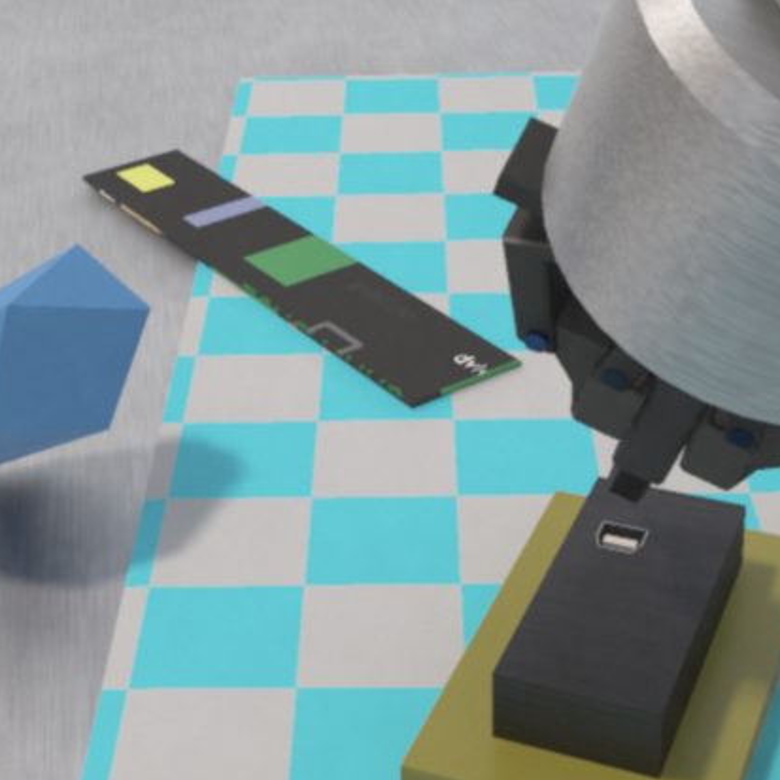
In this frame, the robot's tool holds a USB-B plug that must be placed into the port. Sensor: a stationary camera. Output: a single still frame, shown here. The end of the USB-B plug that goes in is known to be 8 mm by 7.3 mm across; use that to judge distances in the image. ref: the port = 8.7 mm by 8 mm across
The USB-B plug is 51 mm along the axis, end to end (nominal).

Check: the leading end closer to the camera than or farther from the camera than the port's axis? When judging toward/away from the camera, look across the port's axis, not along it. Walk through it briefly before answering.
Leading end at (627, 483), port at (620, 537)
Gap along the axis ≈ 10.2 mm
Pushed straight in, it lands at (625, 527)
Its miss has a component of 10.6 px farther from the camera
Scale that way ≈ 2.92 px/mm
Offset = 10.6 / 2.92 = 3.6 mm
Answer: farther

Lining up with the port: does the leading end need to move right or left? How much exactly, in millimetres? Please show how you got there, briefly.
Leading end at (627, 483), port at (620, 537)
Gap along the axis ≈ 10.2 mm
Pushed straight in, it lands at (625, 527)
Its miss has a component of 5.0 px right
Scale that way ≈ 5.12 px/mm
Offset = 5.0 / 5.12 = 1.0 mm
Answer: 1.0 mm left

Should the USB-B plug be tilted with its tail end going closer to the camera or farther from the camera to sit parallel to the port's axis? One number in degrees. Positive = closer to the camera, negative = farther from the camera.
-24

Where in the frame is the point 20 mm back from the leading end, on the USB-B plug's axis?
(657, 429)

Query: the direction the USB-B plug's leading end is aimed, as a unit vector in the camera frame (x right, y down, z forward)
[-0.17, 0.64, 0.75]

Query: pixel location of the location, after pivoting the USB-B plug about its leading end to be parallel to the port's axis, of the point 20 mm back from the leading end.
(630, 395)
